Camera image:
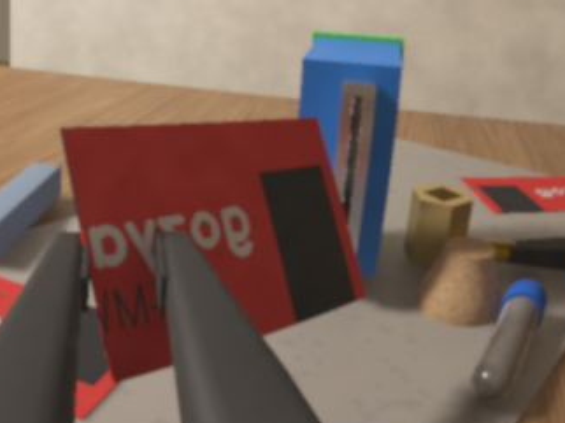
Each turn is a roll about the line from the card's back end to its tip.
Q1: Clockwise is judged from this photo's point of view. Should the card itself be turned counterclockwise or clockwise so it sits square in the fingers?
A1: clockwise
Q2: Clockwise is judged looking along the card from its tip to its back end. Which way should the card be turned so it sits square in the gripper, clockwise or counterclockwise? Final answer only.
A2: counterclockwise
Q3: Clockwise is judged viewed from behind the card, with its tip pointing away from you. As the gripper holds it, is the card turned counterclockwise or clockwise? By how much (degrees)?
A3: counterclockwise, 21°
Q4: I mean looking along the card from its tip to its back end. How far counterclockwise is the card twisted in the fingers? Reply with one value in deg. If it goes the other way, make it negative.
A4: -21
